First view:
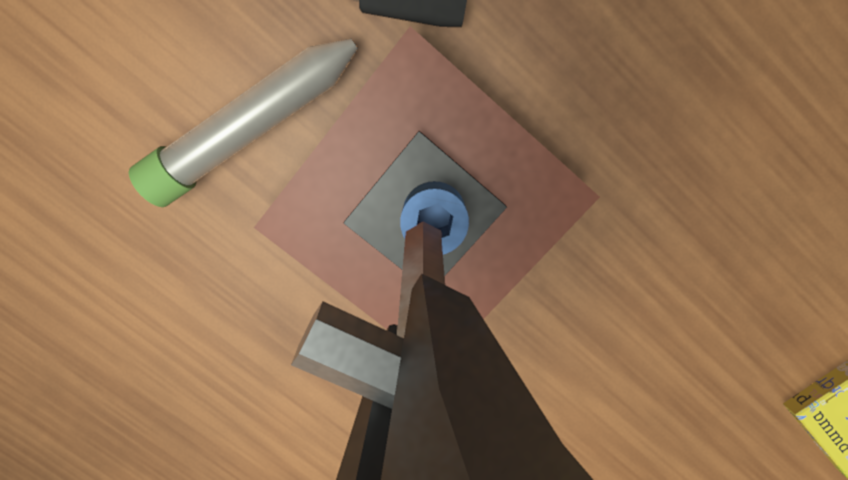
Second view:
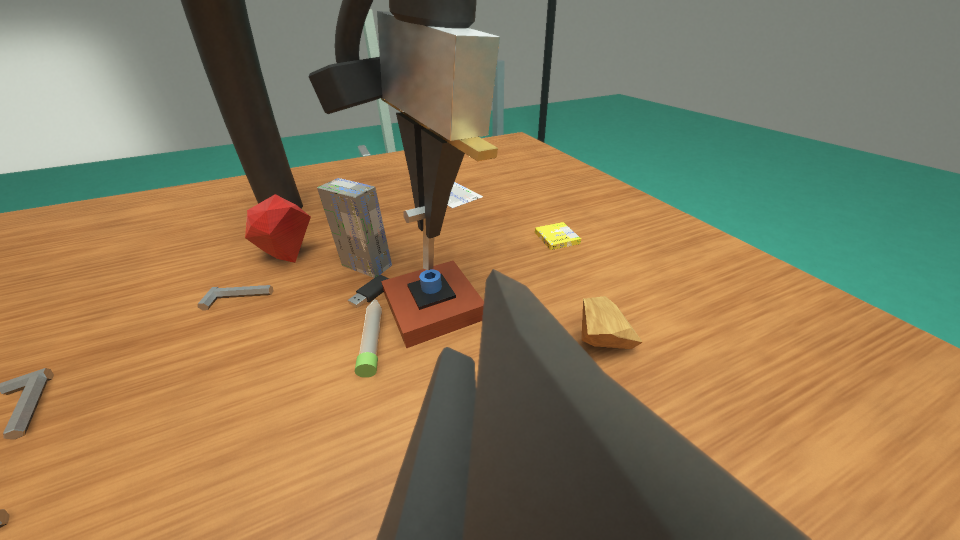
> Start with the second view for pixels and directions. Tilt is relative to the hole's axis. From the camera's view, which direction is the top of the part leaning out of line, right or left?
Right
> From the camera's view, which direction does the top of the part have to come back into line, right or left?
Left
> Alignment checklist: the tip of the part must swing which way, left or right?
right
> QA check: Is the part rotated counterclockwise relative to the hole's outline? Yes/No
Yes
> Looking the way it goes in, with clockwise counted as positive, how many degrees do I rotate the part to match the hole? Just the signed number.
+11.1
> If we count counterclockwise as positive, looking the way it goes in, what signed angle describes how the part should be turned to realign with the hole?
-11.1°
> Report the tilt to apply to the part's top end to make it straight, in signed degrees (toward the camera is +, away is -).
-4.2°
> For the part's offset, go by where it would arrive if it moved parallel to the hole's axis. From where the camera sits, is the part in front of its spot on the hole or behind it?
in front
